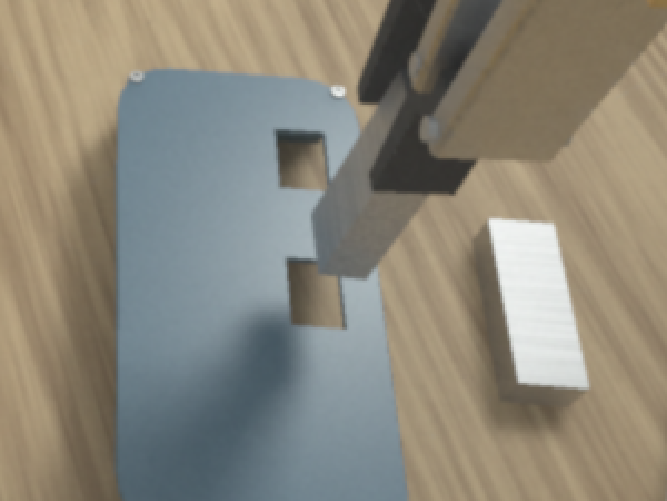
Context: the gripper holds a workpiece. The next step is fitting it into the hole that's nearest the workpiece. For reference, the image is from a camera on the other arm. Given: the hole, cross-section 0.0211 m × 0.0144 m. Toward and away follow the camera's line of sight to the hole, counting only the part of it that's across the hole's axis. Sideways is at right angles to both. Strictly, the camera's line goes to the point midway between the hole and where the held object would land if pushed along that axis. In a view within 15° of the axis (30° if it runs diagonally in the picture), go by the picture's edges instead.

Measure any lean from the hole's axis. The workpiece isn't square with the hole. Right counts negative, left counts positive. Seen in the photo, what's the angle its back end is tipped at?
-3°
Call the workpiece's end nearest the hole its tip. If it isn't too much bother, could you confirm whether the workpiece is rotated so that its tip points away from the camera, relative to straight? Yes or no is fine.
No
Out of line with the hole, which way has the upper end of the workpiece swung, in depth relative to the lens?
Away from the lens
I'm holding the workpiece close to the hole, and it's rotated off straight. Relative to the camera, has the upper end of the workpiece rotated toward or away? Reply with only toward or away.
away
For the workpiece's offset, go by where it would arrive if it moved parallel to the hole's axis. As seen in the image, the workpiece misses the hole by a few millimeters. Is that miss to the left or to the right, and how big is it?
To the left, 0.9 mm
